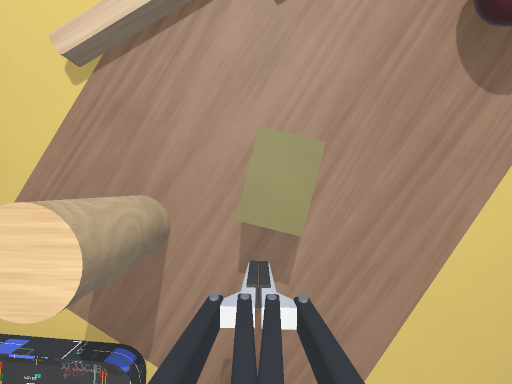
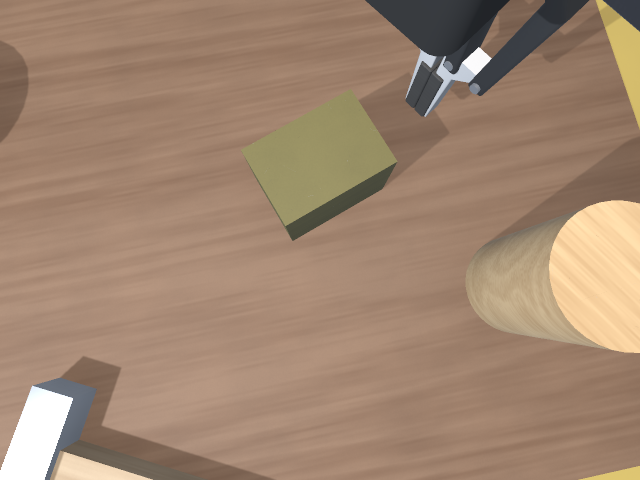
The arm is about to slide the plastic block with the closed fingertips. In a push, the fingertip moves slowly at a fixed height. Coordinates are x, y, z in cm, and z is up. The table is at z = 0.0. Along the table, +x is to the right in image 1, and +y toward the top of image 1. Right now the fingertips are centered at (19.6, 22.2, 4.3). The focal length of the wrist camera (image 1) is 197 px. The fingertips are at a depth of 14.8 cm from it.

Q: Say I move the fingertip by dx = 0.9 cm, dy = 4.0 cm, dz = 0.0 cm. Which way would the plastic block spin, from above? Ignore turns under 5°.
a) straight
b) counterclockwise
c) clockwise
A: a
